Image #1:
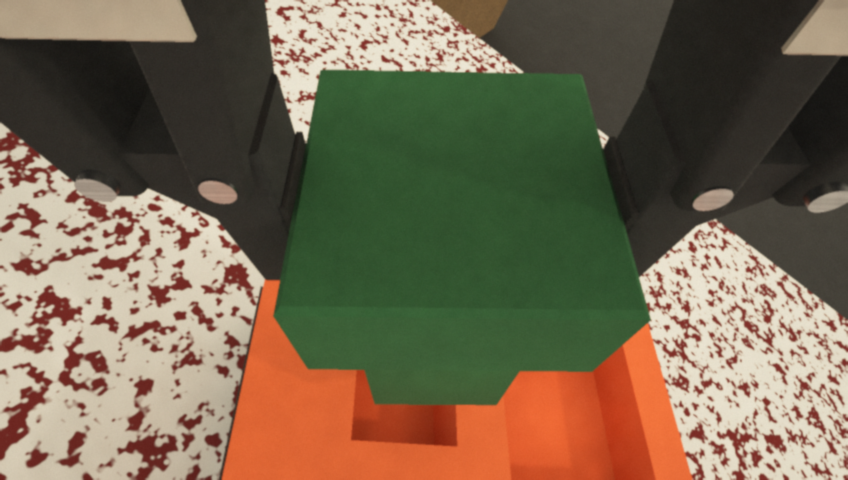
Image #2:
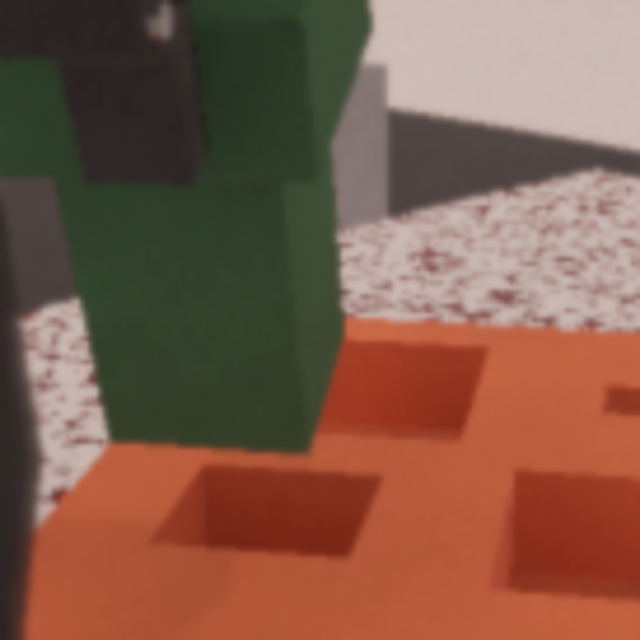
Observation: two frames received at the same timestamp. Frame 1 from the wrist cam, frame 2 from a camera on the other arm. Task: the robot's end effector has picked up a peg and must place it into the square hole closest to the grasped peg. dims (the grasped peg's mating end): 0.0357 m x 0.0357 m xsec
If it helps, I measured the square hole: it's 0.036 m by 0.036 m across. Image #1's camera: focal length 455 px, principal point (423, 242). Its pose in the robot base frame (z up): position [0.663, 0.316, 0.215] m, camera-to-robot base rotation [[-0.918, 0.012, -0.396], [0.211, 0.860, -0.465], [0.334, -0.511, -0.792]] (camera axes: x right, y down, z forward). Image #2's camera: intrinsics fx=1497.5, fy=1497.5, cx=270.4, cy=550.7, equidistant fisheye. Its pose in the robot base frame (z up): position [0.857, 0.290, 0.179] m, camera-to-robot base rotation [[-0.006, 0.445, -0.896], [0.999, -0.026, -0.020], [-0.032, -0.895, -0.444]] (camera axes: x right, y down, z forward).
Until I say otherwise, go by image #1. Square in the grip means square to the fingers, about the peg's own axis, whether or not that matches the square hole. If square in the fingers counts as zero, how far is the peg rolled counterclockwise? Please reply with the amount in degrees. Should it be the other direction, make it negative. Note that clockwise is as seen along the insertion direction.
0
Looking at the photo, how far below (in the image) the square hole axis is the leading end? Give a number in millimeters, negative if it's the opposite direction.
-7.0
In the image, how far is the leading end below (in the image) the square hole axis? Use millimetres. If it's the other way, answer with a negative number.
-7.0
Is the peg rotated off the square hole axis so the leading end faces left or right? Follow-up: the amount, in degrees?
18° right
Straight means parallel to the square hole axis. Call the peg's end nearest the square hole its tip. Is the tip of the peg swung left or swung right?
It's swung right.
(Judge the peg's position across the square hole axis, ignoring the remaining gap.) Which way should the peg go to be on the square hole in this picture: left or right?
left
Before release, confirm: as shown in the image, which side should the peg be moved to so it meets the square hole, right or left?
Left
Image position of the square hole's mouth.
(407, 387)
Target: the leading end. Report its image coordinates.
(435, 345)
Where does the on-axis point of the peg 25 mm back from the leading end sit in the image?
(439, 314)
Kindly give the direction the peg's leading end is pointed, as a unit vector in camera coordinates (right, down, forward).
[-0.02, 0.53, 0.85]
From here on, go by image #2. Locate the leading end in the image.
(231, 384)
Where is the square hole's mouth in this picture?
(270, 507)
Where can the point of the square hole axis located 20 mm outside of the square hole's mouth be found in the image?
(267, 406)
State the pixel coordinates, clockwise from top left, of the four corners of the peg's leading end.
(162, 321), (346, 331), (309, 456), (108, 442)
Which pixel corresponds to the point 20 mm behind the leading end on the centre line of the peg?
(218, 293)
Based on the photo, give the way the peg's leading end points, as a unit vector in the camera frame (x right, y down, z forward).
[0.09, 0.71, 0.70]
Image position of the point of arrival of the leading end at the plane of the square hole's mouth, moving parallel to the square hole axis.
(236, 501)
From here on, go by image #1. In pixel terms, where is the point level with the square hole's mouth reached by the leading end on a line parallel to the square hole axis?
(411, 367)
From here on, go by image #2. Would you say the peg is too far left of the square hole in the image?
Yes
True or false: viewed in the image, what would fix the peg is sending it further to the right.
True
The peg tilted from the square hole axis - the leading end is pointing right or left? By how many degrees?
4° right
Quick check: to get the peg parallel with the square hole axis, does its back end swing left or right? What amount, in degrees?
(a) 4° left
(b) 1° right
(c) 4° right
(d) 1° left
c
